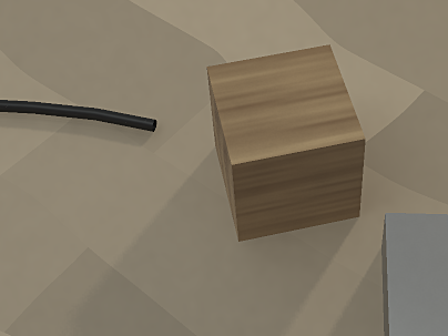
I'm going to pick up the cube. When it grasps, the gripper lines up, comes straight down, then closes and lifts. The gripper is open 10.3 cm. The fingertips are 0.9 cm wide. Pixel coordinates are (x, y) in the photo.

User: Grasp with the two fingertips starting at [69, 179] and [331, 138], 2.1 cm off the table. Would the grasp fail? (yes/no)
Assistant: yes
